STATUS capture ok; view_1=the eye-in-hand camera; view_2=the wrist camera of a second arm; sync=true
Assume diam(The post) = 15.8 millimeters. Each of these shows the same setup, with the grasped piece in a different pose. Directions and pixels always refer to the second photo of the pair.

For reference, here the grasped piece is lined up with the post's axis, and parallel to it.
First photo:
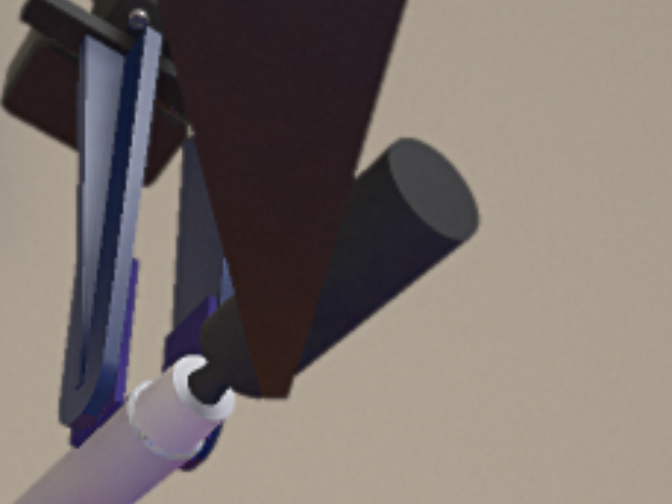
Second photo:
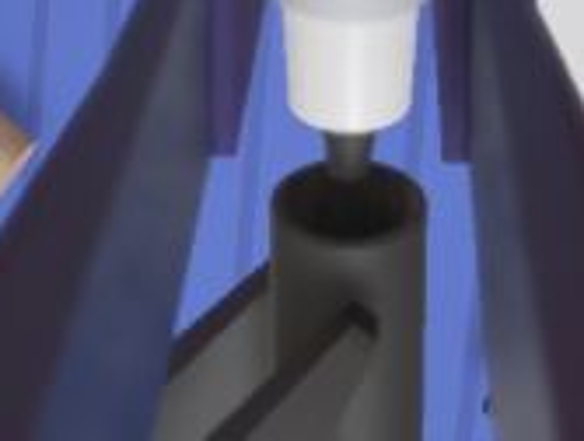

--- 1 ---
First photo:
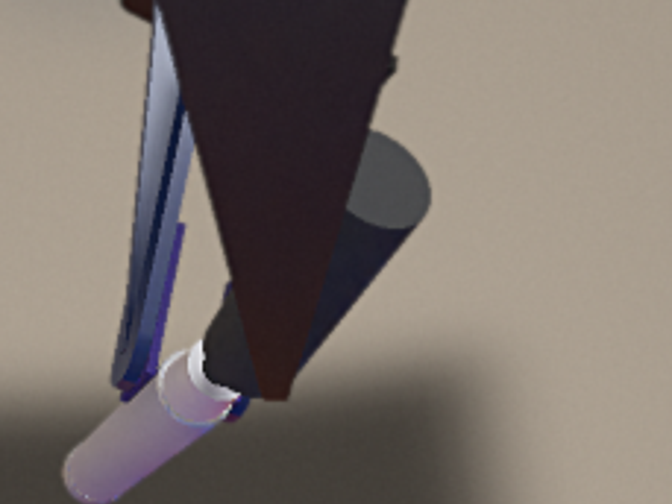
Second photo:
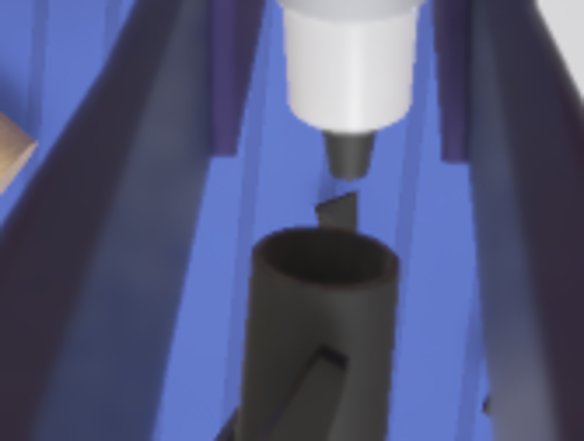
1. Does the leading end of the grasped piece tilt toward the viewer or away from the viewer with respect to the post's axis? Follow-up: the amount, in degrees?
Away, 10°
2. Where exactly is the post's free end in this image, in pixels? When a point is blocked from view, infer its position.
(348, 170)
